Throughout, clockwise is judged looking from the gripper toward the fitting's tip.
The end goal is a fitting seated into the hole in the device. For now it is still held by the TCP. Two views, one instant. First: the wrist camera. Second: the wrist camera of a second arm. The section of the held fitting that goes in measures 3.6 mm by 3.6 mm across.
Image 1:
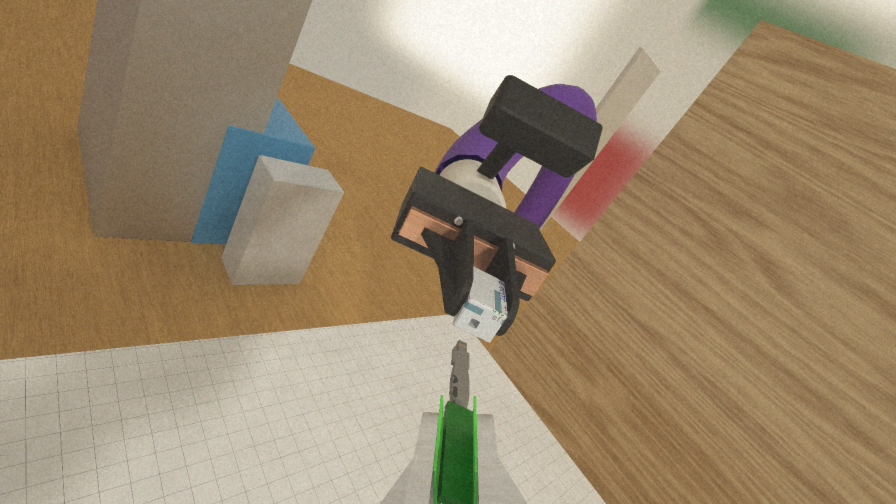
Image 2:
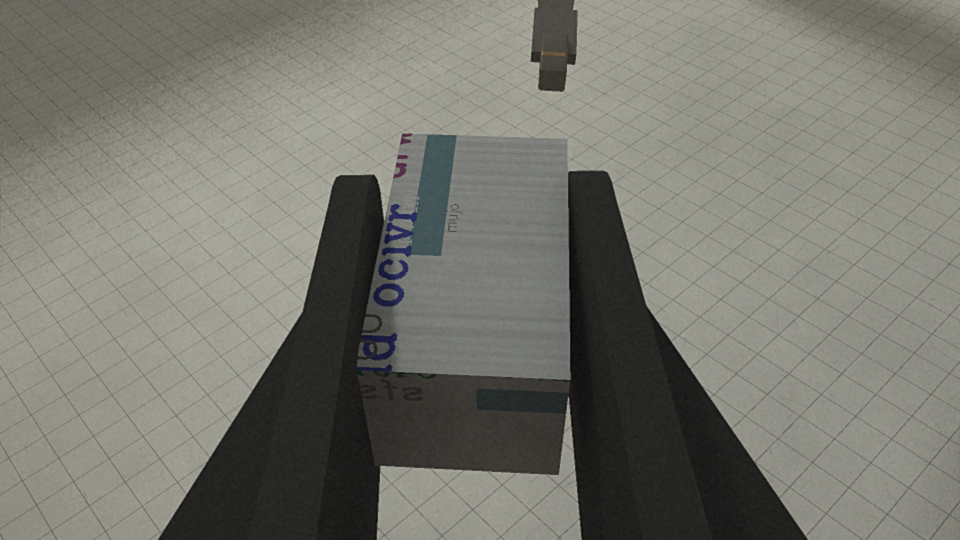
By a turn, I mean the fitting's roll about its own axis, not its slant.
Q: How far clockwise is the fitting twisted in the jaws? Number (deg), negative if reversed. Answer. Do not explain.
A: 26
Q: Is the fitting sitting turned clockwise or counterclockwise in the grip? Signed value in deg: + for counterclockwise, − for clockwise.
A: -26
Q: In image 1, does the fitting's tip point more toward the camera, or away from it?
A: Away
